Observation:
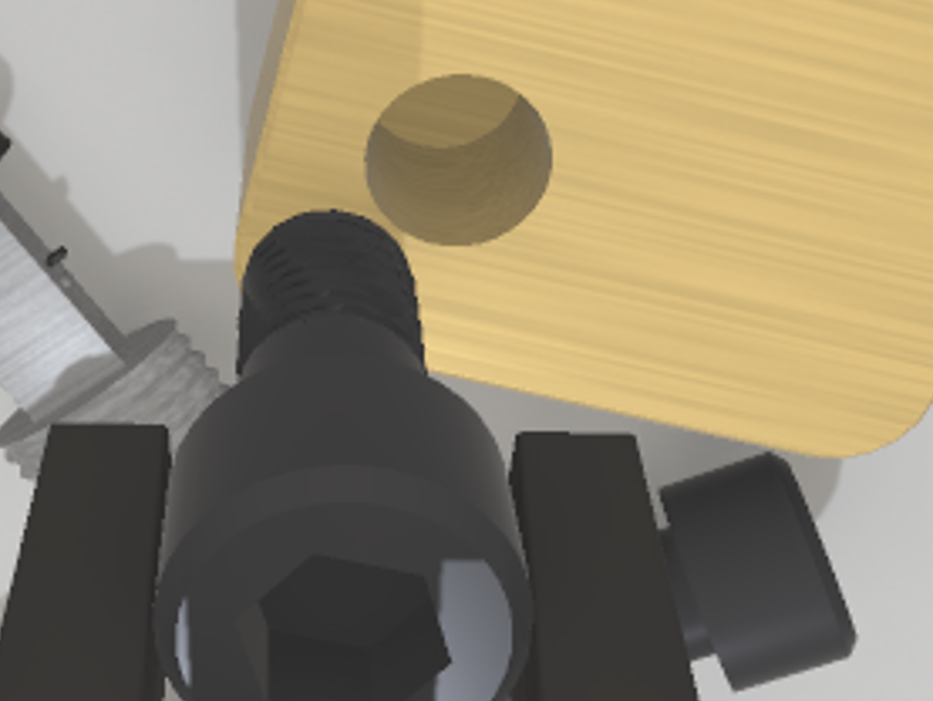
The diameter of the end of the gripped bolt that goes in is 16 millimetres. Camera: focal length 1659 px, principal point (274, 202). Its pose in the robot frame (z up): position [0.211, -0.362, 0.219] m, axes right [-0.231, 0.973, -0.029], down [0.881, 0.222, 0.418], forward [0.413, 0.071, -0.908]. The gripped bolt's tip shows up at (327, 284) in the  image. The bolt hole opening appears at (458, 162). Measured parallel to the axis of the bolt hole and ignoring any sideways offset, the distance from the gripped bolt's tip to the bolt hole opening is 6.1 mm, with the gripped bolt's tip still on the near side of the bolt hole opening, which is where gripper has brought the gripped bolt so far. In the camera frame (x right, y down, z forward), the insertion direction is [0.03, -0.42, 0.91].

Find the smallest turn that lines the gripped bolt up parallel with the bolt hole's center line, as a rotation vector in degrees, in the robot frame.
[1, 0, 0]

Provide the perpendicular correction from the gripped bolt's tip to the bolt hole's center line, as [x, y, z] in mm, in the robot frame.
[-12.1, 9.3, 0.0]

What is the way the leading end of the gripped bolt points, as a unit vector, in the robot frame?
[0.00, -0.02, -1.00]

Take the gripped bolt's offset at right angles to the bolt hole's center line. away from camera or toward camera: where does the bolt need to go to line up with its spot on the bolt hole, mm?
toward camera, 8.3 mm

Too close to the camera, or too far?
Too far.

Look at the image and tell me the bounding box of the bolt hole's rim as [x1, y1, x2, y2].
[365, 75, 552, 246]

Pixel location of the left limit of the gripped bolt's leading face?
(248, 291)

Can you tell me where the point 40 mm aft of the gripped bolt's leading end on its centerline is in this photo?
(340, 552)

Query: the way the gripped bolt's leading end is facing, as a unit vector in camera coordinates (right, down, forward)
[0.01, -0.42, 0.91]

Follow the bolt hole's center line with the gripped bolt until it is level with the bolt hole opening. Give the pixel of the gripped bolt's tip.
(327, 254)
